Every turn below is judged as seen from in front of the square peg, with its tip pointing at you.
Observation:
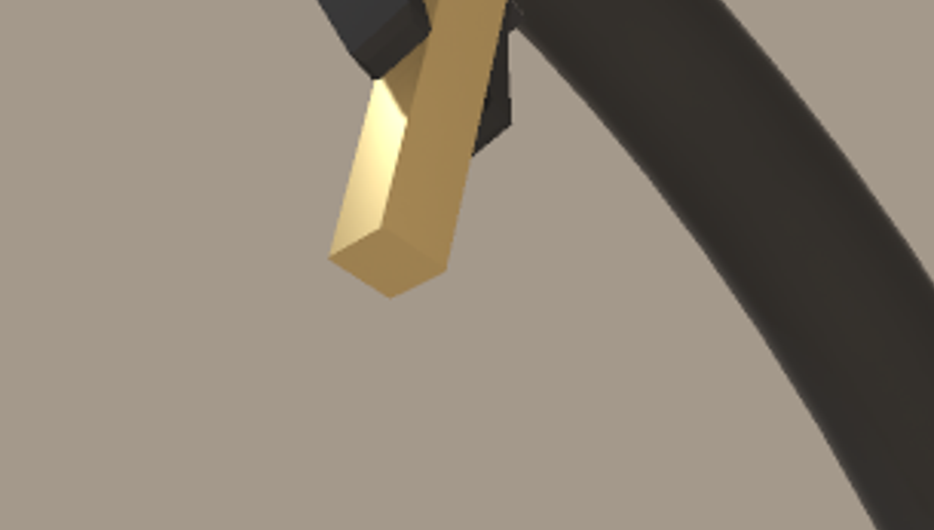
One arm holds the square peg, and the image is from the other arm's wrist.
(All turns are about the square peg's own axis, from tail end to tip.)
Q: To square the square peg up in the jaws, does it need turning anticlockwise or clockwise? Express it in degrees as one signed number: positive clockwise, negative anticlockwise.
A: 7

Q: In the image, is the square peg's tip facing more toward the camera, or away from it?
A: toward
